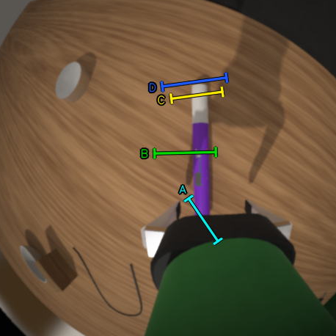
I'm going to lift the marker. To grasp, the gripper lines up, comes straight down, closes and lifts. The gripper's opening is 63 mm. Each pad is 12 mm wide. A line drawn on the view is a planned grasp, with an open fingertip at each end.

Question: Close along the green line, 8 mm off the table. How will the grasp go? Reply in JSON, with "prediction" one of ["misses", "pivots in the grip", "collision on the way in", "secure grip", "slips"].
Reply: {"prediction": "secure grip"}
